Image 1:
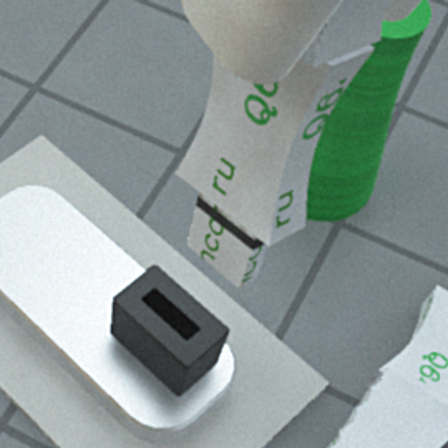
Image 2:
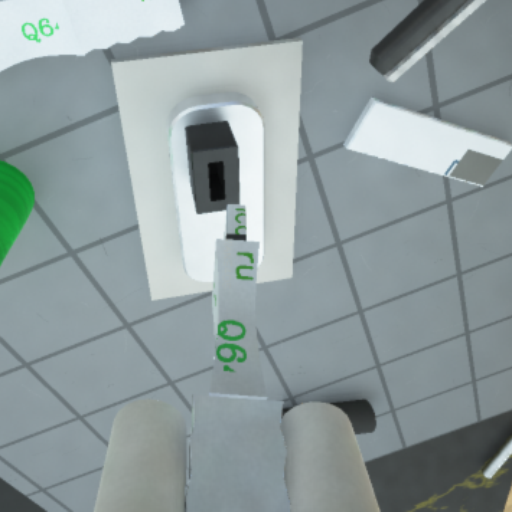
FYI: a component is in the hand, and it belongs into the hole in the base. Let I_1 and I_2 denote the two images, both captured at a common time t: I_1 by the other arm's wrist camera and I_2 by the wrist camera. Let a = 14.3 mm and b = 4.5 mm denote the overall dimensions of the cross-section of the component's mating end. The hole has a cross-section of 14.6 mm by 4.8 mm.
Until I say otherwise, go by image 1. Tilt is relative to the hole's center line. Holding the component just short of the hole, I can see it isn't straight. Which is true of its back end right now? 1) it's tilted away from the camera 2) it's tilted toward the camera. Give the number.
1
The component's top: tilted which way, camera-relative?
Away from the camera.
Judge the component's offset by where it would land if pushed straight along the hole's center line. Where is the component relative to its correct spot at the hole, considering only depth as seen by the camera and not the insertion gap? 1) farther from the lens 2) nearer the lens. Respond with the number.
2
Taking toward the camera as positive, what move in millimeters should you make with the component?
-4.1 mm
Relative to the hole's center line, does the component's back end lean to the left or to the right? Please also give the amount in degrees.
0°
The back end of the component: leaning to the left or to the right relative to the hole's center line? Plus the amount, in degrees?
0°
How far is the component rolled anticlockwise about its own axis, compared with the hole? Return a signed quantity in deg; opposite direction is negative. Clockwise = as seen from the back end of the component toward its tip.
-5
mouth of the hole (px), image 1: (170, 313)
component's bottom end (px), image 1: (220, 262)
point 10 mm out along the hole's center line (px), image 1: (176, 289)
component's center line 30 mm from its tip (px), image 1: (264, 113)
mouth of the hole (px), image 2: (216, 181)
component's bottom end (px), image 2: (234, 223)
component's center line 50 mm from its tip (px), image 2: (233, 465)
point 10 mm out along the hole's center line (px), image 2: (223, 202)
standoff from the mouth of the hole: 28.2 mm
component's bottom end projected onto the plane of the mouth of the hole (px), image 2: (214, 159)
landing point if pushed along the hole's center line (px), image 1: (198, 337)
